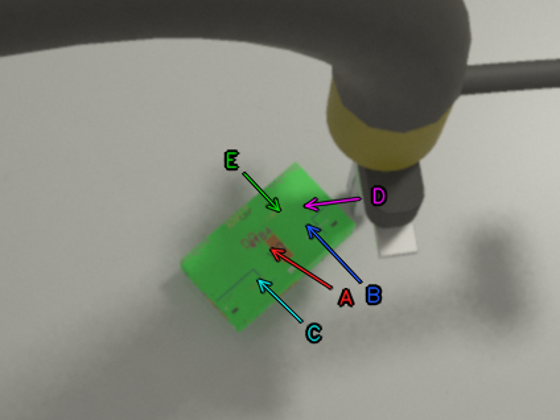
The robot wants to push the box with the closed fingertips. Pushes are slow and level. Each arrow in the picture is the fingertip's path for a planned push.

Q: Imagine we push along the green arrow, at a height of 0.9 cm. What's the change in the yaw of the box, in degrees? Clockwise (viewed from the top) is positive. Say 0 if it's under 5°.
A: 22
